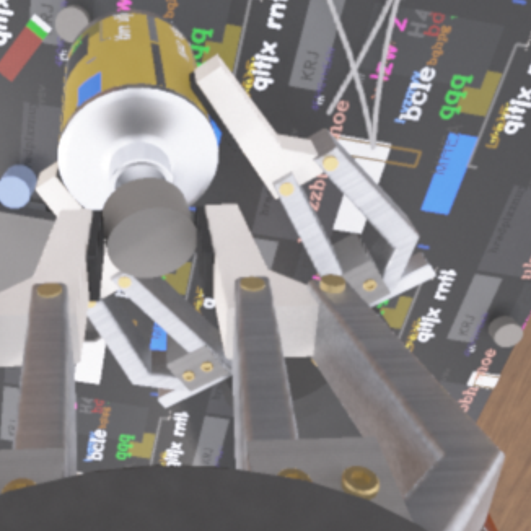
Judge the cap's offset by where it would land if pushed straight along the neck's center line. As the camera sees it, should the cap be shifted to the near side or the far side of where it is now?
the far side
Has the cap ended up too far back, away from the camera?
No
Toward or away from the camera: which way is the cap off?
Toward the camera
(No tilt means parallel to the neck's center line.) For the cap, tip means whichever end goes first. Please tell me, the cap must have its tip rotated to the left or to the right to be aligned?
To the right.
